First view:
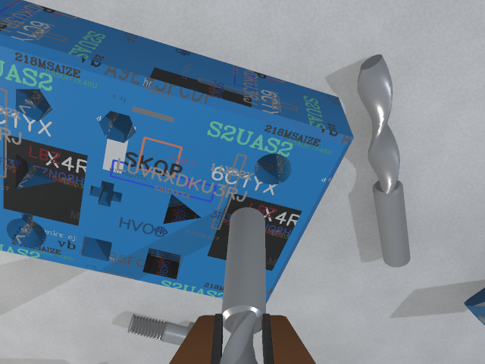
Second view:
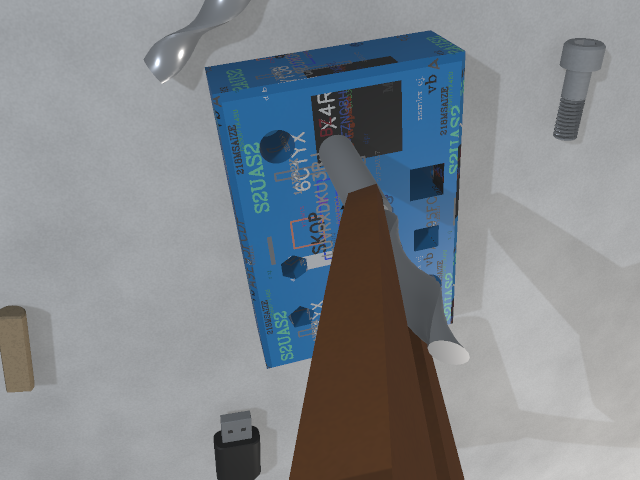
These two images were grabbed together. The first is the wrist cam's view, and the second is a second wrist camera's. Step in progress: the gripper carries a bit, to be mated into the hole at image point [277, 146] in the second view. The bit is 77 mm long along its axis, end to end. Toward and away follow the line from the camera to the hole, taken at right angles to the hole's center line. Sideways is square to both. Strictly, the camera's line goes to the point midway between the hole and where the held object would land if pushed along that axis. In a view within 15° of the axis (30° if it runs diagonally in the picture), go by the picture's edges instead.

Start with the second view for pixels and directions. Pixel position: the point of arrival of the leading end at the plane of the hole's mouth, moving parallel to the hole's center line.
(331, 144)
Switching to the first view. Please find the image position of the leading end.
(247, 219)
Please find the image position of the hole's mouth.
(273, 169)
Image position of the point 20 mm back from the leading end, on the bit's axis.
(245, 273)
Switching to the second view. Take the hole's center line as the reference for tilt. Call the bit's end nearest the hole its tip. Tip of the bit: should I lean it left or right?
Left.
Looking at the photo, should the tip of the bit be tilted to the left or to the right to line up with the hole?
To the left.
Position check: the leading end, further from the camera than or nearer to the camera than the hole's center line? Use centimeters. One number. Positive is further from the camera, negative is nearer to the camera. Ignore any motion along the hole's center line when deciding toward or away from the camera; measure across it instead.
0.71
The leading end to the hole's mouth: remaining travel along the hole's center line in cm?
0.38 cm
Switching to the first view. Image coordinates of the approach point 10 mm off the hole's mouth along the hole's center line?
(274, 192)
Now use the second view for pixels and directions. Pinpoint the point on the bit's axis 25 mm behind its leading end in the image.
(361, 195)
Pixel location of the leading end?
(335, 149)
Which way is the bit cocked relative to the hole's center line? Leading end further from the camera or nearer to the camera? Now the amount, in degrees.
1 deg nearer
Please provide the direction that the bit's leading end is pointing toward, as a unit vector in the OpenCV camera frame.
[-0.22, -0.55, 0.80]
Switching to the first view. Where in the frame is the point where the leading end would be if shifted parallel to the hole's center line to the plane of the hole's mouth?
(247, 210)
